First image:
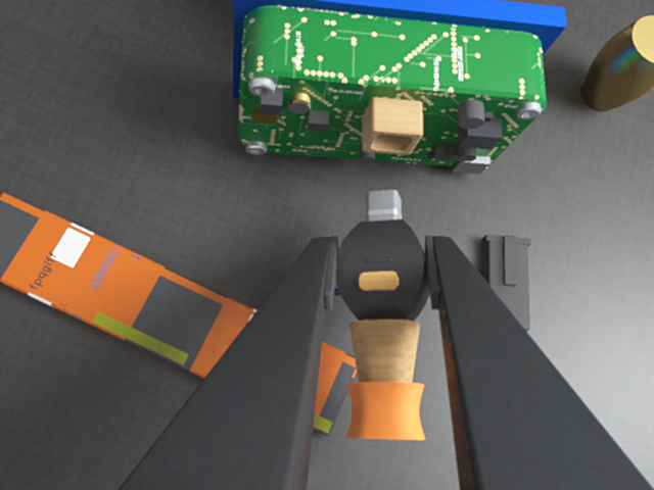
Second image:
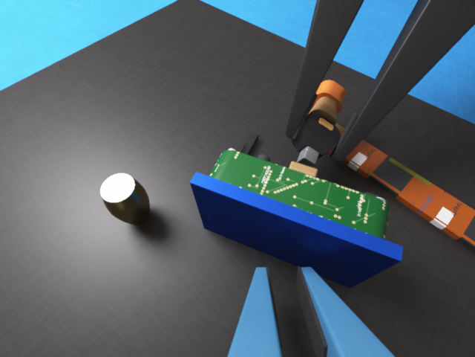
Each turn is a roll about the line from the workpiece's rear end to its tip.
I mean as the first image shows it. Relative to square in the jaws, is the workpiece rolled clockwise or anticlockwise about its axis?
Anticlockwise
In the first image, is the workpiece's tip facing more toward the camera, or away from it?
Away
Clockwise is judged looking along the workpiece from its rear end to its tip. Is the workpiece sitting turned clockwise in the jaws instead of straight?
No
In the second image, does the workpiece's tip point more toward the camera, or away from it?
Toward
